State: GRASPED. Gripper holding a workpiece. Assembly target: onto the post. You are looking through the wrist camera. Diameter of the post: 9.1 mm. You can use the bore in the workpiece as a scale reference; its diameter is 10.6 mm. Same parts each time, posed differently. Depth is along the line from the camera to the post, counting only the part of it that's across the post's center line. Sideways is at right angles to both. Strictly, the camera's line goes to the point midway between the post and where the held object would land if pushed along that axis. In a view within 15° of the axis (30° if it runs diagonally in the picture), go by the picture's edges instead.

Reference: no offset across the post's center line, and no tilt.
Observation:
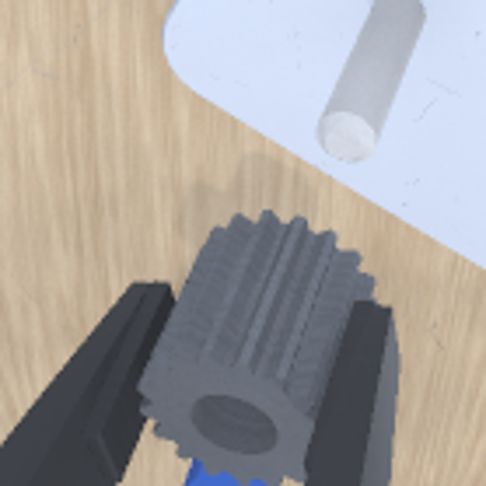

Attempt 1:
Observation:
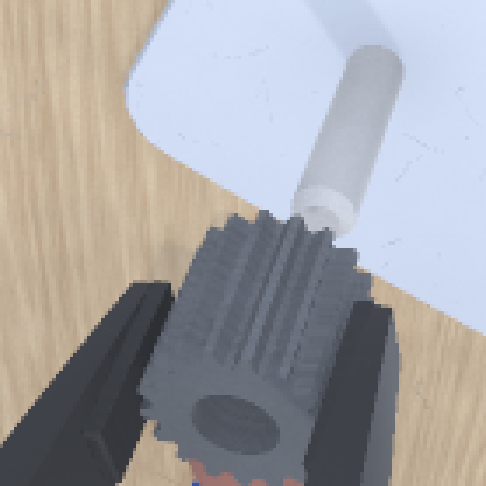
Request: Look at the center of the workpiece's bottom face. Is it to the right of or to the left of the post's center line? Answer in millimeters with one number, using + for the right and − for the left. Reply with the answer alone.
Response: -2
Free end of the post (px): [320, 221]
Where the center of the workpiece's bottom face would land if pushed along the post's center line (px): [307, 218]

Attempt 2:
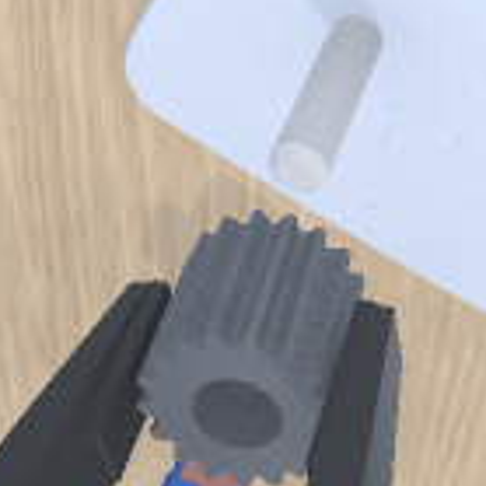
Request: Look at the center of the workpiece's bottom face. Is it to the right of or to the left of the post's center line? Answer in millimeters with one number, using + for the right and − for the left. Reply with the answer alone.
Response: 3
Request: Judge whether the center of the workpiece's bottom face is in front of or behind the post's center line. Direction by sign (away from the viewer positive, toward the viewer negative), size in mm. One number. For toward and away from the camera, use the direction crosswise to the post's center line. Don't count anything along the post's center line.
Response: -3
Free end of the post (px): [294, 176]
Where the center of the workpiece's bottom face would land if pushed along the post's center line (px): [323, 171]

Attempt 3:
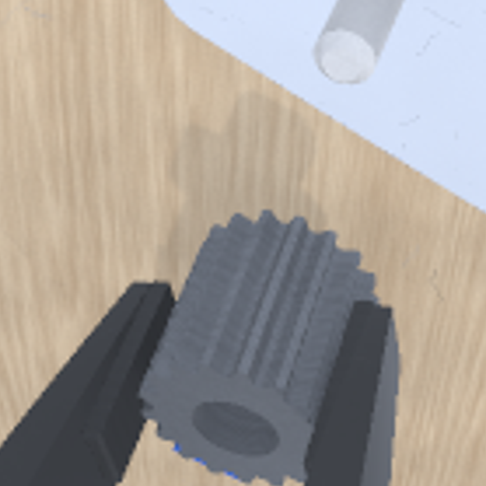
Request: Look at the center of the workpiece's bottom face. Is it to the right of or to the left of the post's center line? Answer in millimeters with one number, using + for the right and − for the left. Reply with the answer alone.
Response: 5
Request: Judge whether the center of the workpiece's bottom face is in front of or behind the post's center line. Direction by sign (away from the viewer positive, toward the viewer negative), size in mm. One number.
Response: 11
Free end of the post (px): [340, 65]
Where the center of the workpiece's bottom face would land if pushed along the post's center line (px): [346, 133]

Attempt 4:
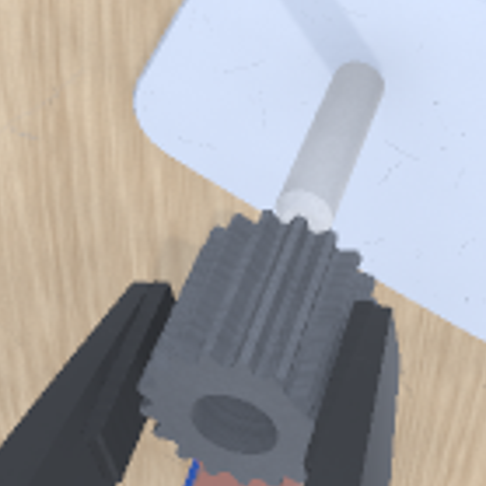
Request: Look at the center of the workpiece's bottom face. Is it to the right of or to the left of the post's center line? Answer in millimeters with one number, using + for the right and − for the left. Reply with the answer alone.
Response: 1
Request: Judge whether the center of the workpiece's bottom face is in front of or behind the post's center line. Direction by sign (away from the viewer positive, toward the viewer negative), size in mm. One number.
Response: -14
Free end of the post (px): [300, 221]
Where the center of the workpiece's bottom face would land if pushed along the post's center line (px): [337, 159]

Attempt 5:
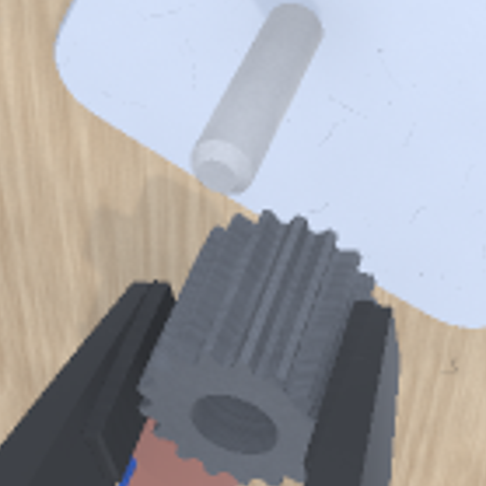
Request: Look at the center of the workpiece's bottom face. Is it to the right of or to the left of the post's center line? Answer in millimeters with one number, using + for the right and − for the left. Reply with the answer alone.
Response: 14
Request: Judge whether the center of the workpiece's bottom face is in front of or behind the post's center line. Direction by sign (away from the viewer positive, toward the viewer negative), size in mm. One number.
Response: 1
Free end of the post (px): [217, 176]
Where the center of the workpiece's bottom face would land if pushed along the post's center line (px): [308, 227]
